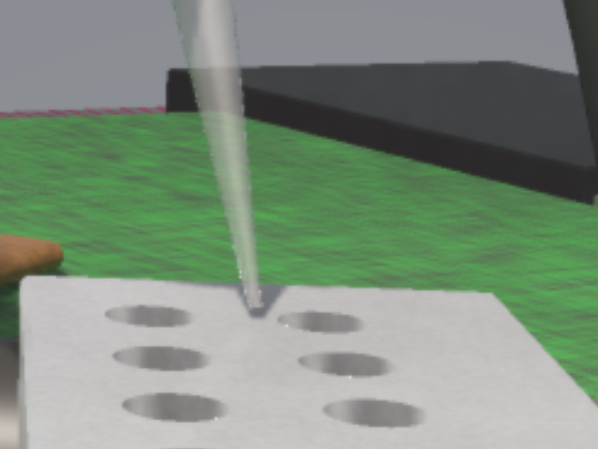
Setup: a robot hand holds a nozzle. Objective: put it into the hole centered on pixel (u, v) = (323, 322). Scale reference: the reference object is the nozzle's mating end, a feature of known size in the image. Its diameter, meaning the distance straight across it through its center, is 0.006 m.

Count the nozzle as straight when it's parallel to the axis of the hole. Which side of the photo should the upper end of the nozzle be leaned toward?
The right.

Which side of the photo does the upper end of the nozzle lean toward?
The left.

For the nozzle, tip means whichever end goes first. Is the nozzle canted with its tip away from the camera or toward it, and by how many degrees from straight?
Tip toward the camera, 15°

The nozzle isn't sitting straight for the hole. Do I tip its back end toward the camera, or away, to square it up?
Toward

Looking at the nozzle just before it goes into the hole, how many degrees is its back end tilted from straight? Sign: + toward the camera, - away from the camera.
-15°

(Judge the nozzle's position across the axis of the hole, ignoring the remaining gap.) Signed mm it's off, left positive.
6.1 mm

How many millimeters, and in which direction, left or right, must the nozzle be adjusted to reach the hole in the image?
6.1 mm, right

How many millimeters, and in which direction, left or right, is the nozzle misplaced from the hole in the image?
6.1 mm, left
